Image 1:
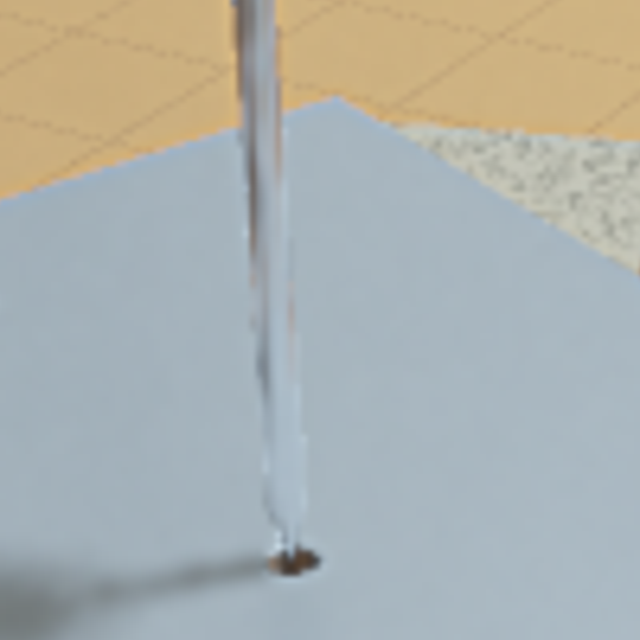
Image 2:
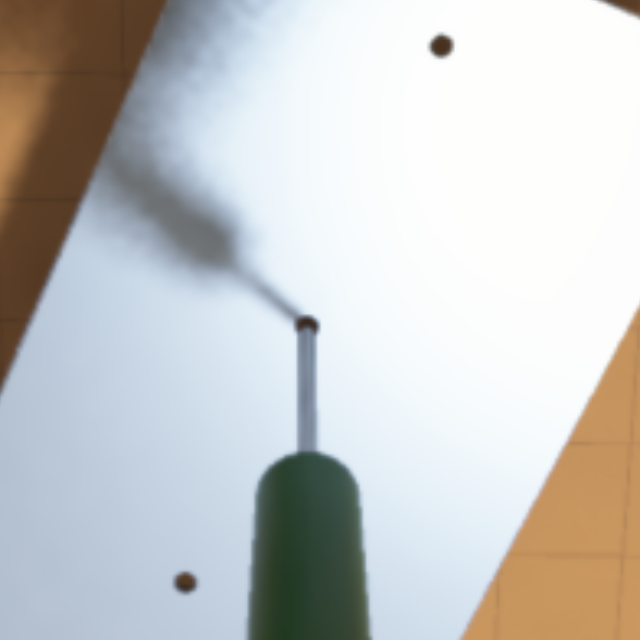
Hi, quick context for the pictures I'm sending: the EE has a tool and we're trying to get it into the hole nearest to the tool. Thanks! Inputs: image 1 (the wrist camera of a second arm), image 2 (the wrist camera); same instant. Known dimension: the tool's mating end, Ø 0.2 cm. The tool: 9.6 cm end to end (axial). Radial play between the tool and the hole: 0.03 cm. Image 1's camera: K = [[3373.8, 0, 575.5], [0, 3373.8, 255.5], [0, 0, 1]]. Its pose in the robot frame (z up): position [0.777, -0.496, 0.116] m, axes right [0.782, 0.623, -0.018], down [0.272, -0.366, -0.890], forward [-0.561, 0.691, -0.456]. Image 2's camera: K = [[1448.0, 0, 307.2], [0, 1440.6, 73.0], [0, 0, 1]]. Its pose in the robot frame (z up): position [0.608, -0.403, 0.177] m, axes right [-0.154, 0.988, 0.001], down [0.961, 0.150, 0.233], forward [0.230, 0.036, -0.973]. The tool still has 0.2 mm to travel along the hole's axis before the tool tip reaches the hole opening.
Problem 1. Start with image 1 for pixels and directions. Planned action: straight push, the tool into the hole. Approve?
Yes. It's lined up and straight, so guide it straight in.
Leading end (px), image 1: (290, 557)
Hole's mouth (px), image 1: (292, 559)
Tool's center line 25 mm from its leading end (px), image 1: (260, 108)
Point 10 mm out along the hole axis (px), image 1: (281, 388)
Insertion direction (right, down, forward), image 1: [0.02, 0.89, 0.46]
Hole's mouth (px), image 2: (307, 327)
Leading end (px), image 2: (306, 326)
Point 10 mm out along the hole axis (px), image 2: (307, 365)
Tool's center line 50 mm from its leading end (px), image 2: (308, 580)
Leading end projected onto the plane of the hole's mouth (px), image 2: (306, 326)
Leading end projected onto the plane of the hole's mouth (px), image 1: (290, 559)

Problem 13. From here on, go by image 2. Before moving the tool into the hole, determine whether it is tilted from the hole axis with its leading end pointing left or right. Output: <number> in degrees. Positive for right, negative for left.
0
